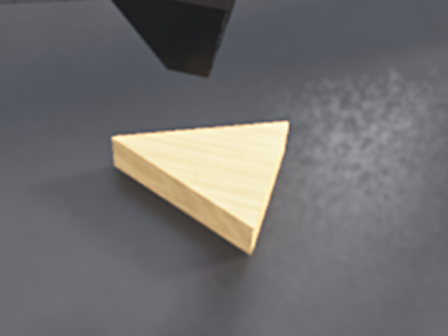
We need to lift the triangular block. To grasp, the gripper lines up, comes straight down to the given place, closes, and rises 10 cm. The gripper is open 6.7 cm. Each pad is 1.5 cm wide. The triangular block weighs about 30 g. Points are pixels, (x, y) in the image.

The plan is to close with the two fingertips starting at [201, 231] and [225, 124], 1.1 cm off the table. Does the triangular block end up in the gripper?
Yes.
